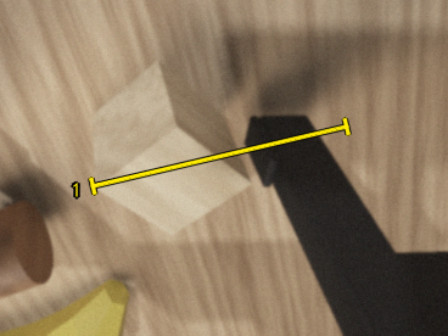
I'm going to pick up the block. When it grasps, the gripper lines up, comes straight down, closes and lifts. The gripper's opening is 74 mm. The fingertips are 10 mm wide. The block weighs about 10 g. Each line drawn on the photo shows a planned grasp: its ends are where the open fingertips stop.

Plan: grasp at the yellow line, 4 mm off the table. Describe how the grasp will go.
It slips out as the fingers close.
